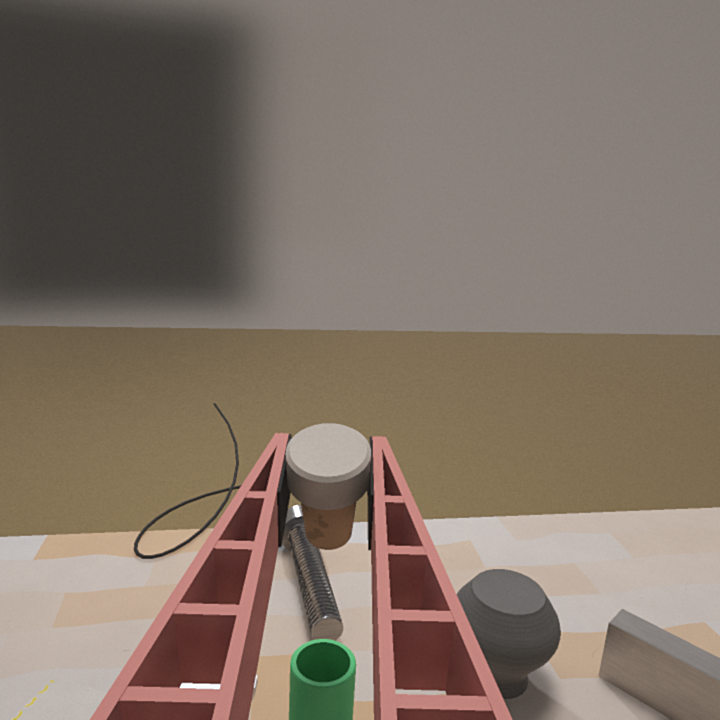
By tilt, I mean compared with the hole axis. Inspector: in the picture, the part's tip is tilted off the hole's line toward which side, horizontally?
Right
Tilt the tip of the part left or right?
Left
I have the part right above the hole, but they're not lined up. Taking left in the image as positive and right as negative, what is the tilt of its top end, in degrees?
1.8°
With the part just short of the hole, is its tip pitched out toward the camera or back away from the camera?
Back away from the camera
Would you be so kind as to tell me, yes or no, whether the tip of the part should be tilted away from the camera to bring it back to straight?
No
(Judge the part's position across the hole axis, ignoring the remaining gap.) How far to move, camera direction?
5 mm toward the camera.
